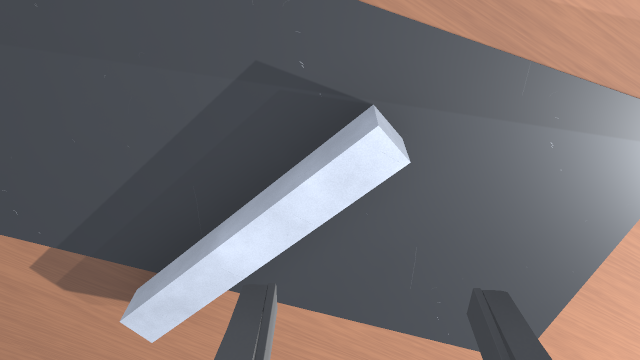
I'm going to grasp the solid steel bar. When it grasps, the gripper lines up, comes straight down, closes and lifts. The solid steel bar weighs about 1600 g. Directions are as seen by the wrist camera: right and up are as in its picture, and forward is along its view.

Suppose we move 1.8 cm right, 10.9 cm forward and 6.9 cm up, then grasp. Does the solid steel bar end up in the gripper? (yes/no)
no

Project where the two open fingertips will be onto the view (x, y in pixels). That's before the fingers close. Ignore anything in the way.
(330, 114) and (432, 116)
